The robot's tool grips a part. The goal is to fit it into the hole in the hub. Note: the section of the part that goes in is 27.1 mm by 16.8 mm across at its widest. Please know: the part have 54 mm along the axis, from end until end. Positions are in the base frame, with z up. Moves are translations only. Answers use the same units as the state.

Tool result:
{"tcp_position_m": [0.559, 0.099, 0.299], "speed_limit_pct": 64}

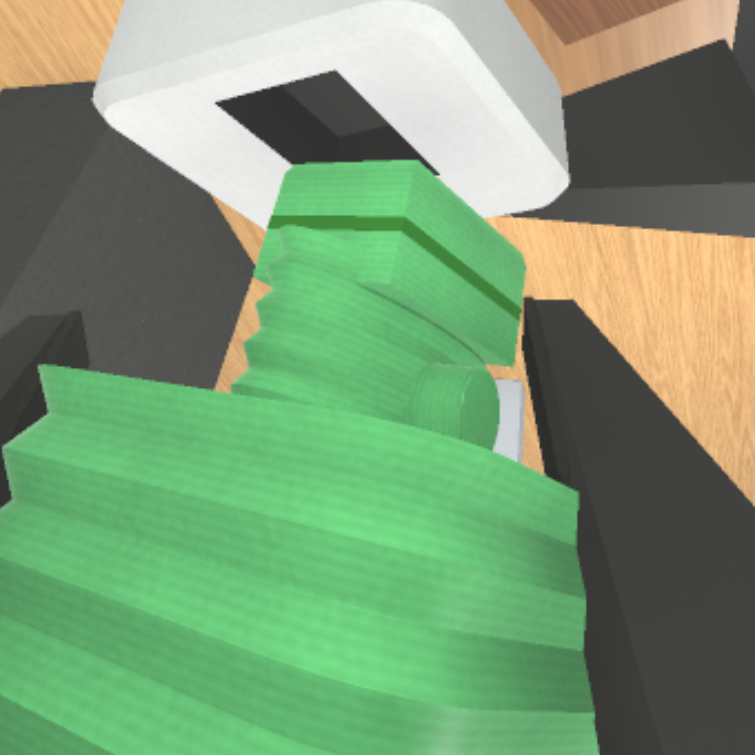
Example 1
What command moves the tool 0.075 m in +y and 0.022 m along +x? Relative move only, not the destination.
[0.022, 0.075, 0.000]
